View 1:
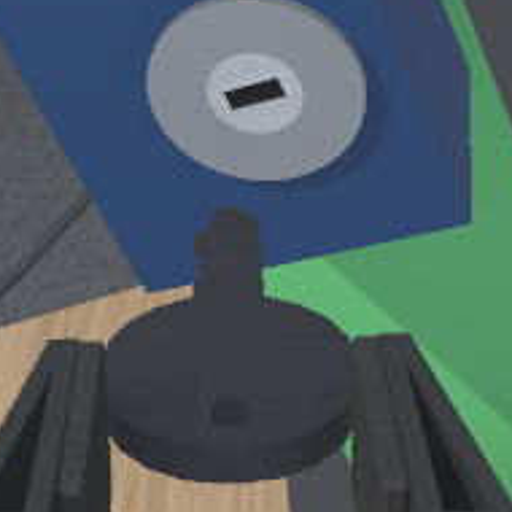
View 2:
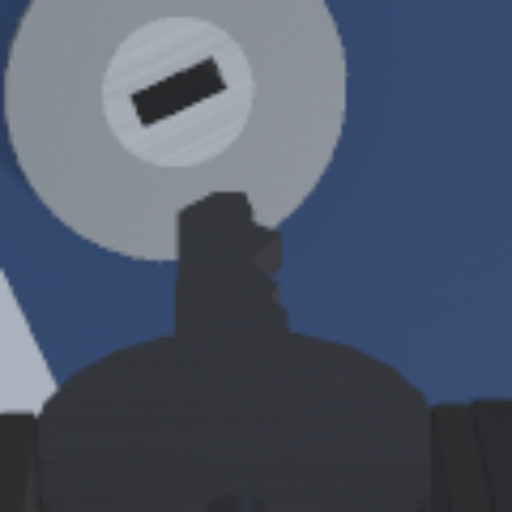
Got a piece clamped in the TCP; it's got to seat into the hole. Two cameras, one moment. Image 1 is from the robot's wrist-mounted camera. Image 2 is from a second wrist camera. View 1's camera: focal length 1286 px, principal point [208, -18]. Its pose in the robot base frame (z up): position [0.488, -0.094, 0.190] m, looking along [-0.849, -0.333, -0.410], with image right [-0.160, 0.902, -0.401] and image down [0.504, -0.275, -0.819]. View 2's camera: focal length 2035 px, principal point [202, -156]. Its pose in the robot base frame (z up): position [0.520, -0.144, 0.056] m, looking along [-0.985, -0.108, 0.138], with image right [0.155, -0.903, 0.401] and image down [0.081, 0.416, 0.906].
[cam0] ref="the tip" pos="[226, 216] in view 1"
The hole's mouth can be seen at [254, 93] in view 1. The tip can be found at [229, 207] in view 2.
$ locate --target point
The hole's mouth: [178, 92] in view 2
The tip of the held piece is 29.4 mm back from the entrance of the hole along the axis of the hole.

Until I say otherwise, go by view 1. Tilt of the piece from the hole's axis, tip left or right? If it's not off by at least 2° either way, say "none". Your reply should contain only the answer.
left

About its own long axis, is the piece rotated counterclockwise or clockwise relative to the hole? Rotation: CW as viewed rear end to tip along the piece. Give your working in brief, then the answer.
Across its tip, its midline runs from [216, 216] to [235, 216]
Matched to the hole, that would run from [217, 220] to [234, 213]
So it's rolled about 22° clockwise
=> clockwise

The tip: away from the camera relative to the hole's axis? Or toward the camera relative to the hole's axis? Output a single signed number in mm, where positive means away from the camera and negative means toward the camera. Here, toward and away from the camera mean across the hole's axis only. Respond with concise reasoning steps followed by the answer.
View 1: tip at [226, 216], hole at [254, 93]
View 2: tip at [229, 207], hole at [178, 92]
Let g be the gap along the axis, d the offset away from view 1's camera, and s the offset to the right in view 1
s ≈ -0.1 mm
In view 1 it looks 15.1 mm out along the axis: 0.59 g + 0.81 d = 15.1
In view 2 it looks 9.3 mm out along the axis: 0.25 g - 0.69 d - 0.69 s = 9.3
Solving: g = 29.4 mm, d = -2.7 mm
=> -2.7

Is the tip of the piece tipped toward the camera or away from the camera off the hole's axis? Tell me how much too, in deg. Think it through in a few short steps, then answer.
If it were straight, the piece would be seen about 42° from end-on
It's seen about 28° from end-on
Its rear end leans 42 - 28 = 14° toward the camera, so its tip points away from the camera
=> away, 14°

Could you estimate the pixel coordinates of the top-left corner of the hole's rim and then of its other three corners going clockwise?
[223, 91], [277, 77], [286, 95], [232, 110]

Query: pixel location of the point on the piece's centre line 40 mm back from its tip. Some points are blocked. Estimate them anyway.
[230, 428]

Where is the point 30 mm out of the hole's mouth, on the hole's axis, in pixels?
[221, 237]

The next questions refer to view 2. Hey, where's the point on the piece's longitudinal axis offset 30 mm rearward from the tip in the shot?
[234, 439]

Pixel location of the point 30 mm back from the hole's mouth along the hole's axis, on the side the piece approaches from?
[236, 171]

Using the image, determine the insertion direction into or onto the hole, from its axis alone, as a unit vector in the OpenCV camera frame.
[-0.16, -0.08, 0.98]

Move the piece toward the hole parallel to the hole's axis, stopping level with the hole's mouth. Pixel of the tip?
[173, 123]

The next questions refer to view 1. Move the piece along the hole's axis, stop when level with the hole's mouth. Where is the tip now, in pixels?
[258, 77]
